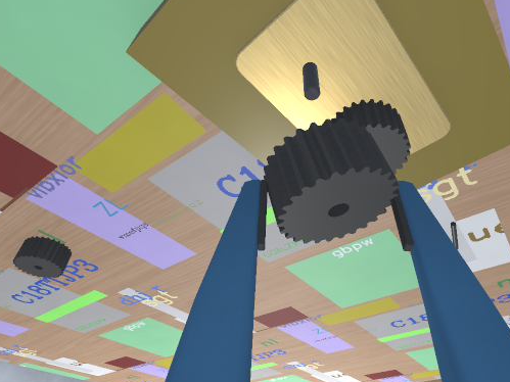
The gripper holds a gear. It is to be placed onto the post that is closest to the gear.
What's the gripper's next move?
Swing the gear's tail end 14° left and 8° closer to the camera, pivoting on its leading end. Shift the gear 2.8 mm closer to the camera. Then guide it straight on.
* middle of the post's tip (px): (312, 94)
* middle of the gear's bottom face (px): (319, 163)
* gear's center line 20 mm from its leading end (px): (335, 202)
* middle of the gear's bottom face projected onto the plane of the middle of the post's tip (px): (312, 99)
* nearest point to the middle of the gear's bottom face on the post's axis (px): (318, 158)
